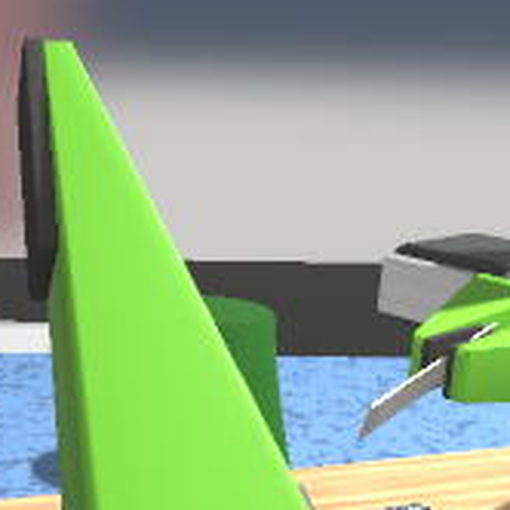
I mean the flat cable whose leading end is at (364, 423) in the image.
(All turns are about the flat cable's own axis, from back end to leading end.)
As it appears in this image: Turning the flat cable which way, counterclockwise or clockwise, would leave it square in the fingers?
Counterclockwise
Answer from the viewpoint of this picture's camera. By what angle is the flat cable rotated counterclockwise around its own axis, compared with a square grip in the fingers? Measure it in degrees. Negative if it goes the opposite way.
-22
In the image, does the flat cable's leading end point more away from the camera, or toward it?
Toward
